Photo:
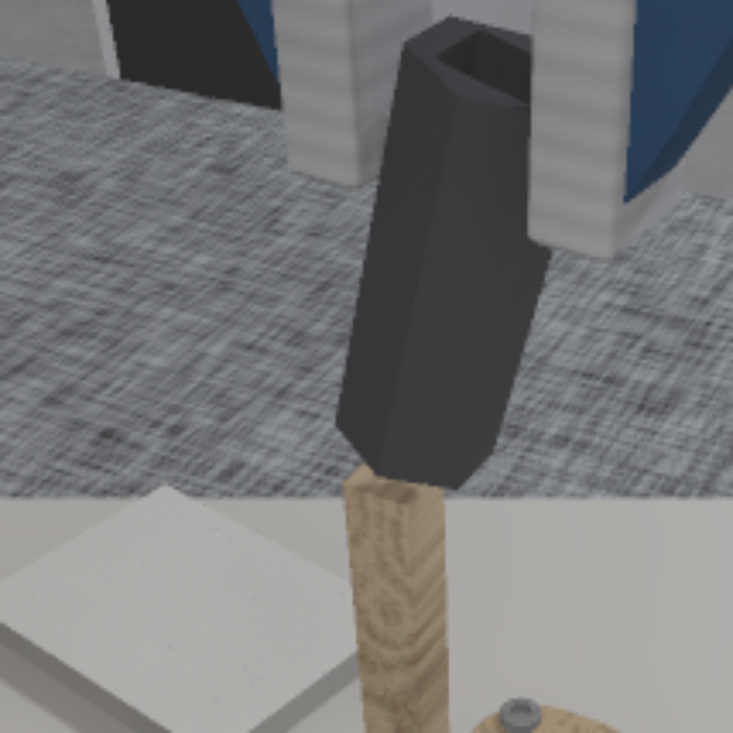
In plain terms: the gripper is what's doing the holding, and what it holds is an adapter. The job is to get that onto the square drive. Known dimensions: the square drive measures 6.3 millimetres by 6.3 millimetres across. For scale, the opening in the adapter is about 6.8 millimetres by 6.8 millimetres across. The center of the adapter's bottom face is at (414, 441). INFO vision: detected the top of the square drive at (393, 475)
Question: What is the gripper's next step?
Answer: Tilt the adapter's tail end 13.4° left and 4.4° away from the camera, pivoting on its lower end. Shift the adapter 1.8 mm left and 2.9 mm away from the camera. Then slide it straight on.
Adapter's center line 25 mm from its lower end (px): (492, 115)
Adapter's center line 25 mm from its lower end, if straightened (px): (400, 93)
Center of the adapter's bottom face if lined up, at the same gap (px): (390, 422)
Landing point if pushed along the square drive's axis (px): (416, 494)
